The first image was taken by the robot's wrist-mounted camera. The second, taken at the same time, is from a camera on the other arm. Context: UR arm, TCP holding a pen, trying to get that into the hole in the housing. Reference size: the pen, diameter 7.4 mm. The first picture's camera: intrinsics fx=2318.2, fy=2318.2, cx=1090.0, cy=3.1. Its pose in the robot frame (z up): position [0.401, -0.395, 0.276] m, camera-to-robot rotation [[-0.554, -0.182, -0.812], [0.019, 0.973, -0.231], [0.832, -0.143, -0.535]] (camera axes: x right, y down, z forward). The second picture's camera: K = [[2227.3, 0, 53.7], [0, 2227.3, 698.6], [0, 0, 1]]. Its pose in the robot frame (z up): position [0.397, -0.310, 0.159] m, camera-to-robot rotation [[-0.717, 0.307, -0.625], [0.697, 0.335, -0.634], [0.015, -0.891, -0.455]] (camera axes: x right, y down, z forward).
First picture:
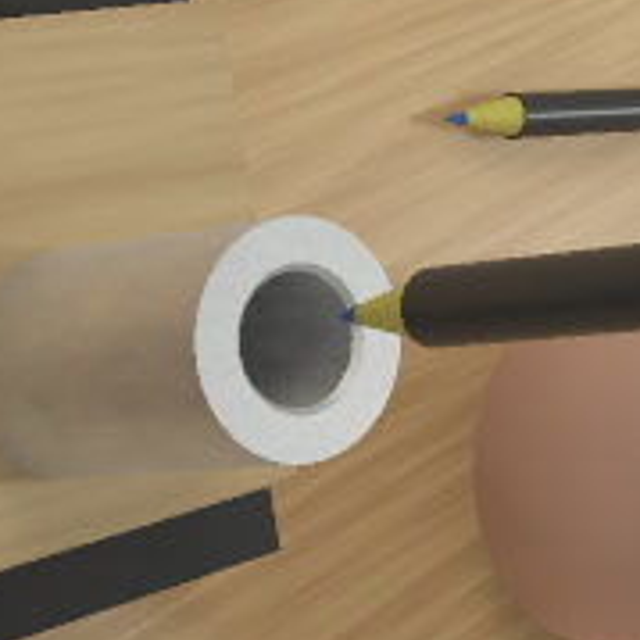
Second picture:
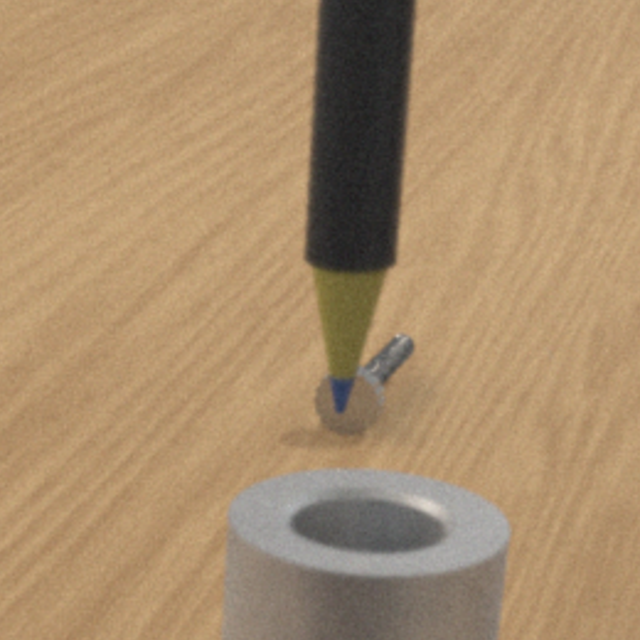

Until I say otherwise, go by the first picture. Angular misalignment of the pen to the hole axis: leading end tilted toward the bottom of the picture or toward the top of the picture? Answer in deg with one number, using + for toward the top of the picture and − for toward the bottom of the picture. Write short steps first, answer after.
Leading end at (342, 316)
30 mm back along its center line: (563, 294)
If it were straight, that would be at (570, 292)
The difference has a component of 1.9 px toward the bottom of the picture
At about 11.61 px/mm, that's 1.9 / 11.61 = 0.2 mm
Its rear end leans asin(0.2 / 30) = 0° that way
Answer: 0

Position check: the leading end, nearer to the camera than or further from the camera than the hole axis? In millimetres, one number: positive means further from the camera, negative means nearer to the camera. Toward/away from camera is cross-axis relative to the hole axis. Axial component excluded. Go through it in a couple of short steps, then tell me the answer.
The first picture: leading end at (342, 316), hole at (302, 338)
The second picture: leading end at (340, 411), hole at (368, 519)
Let g be the gap along the axis, d the offset away from the first picture's camera, and s the offset downward in the first picture
s ≈ -1.7 mm
In the first picture it looks 3.7 mm out along the axis: 0.62 g + 0.79 d = 3.7
In the second picture it looks 8.7 mm out along the axis: 0.93 g + 0.33 d - 0.18 s = 8.7
Solving: g = 10.2 mm, d = -3.3 mm
Answer: -3.3

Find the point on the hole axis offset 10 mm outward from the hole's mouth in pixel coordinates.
(370, 331)

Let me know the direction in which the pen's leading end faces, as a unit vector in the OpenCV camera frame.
[-0.82, 0.14, 0.56]

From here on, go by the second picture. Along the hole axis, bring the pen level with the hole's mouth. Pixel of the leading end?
(331, 526)

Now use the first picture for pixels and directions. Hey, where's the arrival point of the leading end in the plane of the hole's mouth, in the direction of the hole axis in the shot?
(272, 324)
